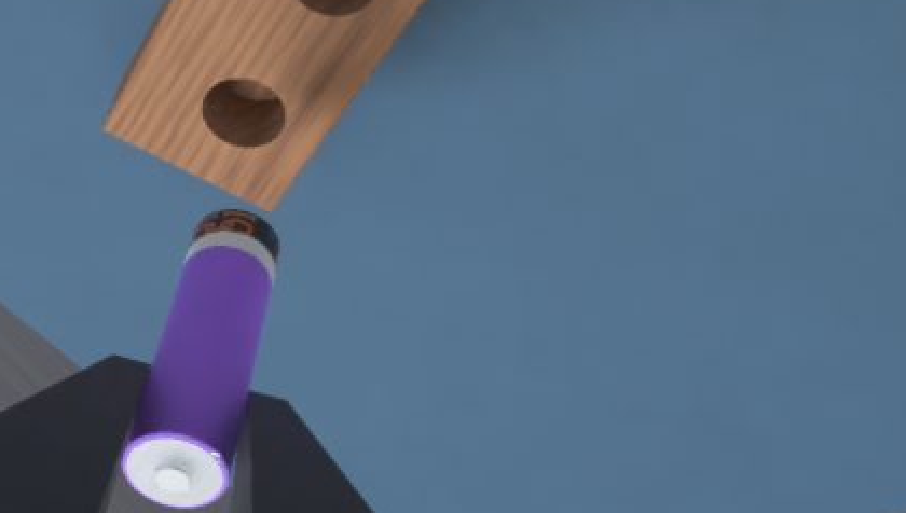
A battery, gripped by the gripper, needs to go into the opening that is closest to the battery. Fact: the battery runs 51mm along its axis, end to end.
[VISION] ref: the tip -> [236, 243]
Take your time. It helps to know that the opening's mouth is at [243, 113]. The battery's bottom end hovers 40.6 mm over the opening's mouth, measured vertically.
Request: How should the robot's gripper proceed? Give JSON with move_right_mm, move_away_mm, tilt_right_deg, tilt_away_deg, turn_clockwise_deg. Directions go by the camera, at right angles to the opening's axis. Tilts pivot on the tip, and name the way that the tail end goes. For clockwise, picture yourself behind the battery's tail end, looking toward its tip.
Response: {"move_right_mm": -4.5, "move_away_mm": 5.0, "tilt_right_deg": 1, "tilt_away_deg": 5, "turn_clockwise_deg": 0}
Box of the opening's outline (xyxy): [201, 78, 285, 147]
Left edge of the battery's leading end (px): [194, 232]
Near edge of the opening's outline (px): [252, 79]
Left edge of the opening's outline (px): [202, 102]
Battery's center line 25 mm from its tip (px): [209, 345]
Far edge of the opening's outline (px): [235, 145]
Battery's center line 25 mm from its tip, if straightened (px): [209, 355]
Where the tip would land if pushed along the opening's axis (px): [272, 99]
